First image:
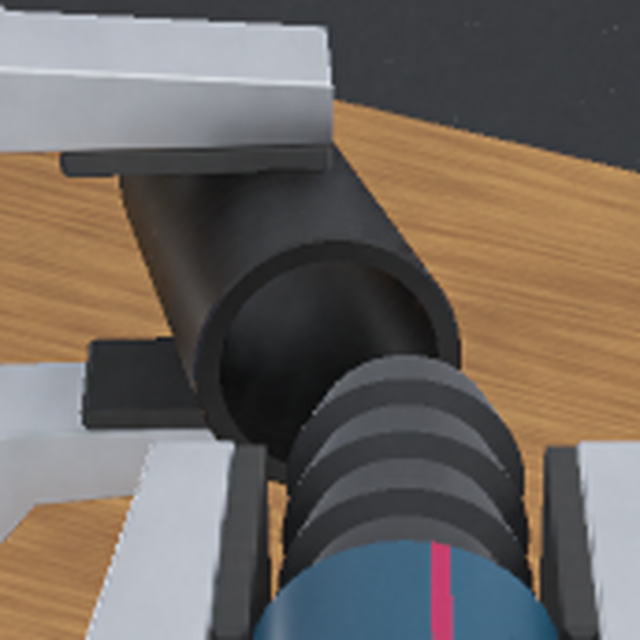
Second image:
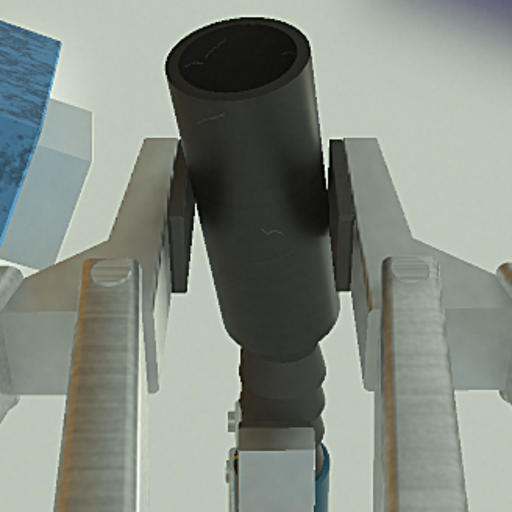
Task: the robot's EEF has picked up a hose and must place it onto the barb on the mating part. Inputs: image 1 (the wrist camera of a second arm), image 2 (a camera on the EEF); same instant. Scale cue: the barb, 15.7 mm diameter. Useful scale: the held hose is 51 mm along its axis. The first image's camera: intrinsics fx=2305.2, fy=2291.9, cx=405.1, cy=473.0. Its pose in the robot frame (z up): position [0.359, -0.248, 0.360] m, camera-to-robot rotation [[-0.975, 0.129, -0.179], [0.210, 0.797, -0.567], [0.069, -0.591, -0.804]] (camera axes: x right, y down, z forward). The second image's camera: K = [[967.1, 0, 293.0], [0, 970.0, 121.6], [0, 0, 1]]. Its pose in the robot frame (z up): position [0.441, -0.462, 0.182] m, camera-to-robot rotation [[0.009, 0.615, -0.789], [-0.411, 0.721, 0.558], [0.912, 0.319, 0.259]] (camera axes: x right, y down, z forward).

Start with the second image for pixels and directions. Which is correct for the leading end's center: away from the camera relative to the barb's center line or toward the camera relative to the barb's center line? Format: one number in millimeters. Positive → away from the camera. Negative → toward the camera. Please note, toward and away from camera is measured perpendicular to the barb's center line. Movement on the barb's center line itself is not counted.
-5.4

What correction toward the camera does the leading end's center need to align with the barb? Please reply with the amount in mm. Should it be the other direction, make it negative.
-5.4
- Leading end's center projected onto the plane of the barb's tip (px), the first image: x=325, y=440
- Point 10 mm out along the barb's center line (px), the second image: x=283, y=292
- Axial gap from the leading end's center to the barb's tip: 10.6 mm
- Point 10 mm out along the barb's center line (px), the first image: x=405, y=365
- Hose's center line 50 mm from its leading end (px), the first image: x=227, y=179
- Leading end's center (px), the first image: x=330, y=366

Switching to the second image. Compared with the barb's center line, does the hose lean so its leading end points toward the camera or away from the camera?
Away

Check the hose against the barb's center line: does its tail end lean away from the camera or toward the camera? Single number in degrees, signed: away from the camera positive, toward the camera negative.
-13

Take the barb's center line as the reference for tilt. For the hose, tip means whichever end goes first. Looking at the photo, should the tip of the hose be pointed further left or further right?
It should be pointed further left.

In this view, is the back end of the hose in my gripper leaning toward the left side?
Yes
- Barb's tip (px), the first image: x=405, y=434
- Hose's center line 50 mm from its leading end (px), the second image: x=238, y=59
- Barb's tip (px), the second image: x=282, y=340
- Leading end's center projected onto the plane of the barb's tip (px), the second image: x=280, y=360
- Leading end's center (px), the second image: x=281, y=308
